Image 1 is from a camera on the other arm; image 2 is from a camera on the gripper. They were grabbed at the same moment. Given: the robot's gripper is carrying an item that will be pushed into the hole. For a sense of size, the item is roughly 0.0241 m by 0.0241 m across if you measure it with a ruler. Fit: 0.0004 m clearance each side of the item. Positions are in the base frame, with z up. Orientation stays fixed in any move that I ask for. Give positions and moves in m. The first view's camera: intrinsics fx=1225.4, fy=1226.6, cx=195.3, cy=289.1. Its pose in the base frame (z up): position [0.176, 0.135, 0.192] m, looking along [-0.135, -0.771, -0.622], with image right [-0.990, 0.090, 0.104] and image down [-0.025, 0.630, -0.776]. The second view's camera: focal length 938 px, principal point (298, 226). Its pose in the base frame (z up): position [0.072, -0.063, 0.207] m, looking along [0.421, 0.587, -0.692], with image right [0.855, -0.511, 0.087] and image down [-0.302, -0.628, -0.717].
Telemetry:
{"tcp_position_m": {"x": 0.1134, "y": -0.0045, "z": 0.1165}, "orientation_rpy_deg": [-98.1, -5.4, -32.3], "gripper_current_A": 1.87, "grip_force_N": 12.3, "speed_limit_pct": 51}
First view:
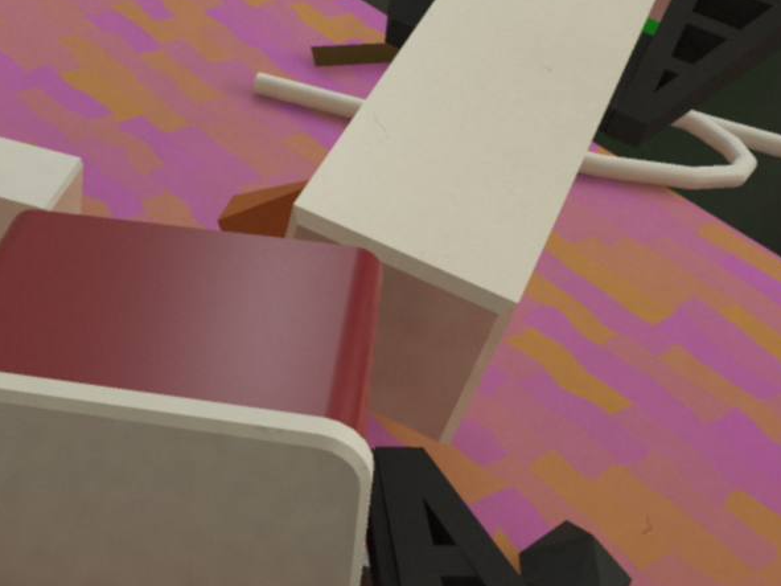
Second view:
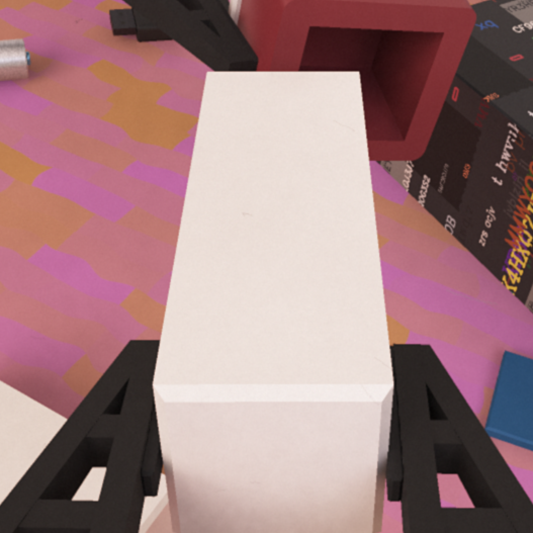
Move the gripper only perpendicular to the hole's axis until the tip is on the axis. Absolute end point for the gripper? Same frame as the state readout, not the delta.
{"x": 0.1294, "y": -0.0095, "z": 0.1158}
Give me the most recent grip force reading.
12.3 N
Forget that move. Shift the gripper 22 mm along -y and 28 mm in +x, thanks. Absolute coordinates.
{"x": 0.1414, "y": -0.0265, "z": 0.1165}
